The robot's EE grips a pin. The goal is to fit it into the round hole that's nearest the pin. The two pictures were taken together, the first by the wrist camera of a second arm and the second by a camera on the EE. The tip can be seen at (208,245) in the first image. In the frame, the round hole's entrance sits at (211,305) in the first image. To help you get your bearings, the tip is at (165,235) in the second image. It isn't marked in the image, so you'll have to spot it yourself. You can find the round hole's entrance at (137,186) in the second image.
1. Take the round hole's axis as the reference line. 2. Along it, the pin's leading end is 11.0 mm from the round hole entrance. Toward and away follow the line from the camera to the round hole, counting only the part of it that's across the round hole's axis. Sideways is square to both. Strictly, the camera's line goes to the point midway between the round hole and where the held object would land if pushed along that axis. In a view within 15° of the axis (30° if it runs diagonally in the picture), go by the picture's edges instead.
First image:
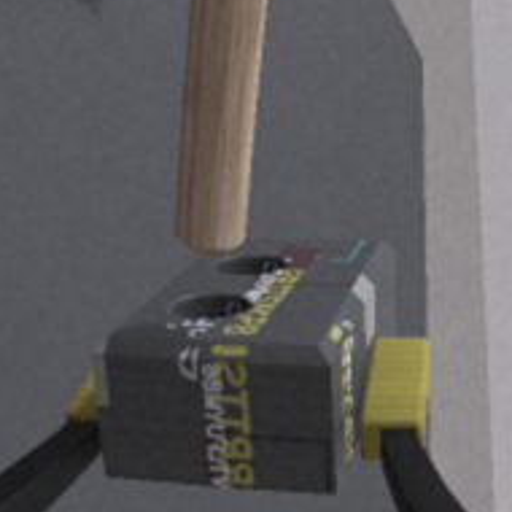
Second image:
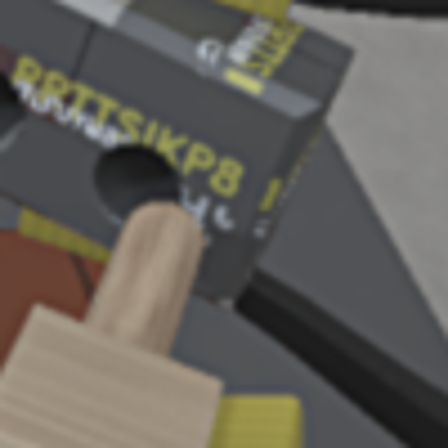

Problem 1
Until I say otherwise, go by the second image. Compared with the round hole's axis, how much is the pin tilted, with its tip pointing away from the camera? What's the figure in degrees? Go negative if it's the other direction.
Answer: +10
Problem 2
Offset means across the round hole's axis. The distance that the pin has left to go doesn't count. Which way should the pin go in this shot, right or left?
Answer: It should go left.
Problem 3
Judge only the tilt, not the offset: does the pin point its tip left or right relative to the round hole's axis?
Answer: left
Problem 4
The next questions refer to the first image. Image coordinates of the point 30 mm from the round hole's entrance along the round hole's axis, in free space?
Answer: (202,102)
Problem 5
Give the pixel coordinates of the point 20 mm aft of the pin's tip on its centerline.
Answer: (218,107)
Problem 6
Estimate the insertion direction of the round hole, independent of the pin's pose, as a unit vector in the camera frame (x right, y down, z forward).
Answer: [-0.01, 0.99, 0.17]
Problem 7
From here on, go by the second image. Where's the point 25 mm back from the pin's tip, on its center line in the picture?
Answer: (132,321)
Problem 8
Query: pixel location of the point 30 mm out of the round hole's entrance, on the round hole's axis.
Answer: (50,298)
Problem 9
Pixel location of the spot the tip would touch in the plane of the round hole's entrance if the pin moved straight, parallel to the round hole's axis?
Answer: (192,196)
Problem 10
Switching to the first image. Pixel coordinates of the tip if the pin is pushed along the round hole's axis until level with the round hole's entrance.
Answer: (213,321)
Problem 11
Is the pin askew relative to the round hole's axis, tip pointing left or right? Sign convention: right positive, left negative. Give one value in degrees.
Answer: -6
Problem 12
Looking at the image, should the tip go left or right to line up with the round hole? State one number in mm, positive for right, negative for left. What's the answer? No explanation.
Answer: -0.1
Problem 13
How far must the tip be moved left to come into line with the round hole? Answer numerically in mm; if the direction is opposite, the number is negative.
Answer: +0.1
